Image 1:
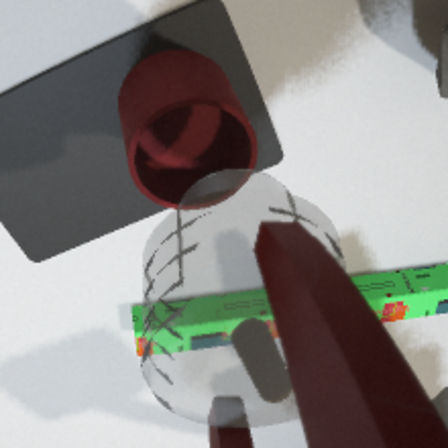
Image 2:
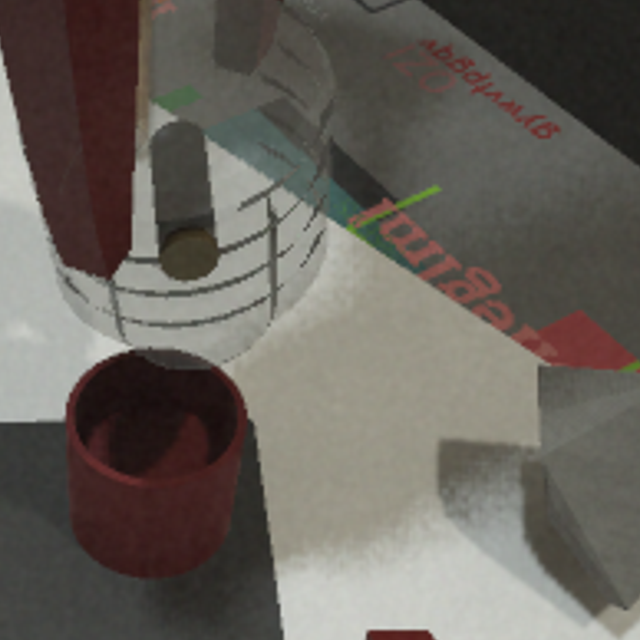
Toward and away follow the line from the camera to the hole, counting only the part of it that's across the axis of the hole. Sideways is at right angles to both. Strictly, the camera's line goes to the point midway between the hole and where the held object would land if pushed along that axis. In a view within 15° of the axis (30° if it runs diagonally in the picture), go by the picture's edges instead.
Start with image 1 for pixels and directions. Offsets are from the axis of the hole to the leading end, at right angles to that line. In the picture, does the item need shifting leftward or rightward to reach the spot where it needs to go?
It needs shifting leftward.
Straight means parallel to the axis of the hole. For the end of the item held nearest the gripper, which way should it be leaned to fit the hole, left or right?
right
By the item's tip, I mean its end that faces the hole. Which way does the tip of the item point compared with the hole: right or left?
Right
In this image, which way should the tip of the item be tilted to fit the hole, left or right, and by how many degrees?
Left, 8 degrees
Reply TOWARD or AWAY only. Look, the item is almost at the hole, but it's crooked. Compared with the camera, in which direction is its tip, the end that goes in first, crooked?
TOWARD
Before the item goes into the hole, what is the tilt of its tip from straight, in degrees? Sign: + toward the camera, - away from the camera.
+5°
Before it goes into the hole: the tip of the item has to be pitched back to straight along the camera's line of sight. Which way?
Away from the lens
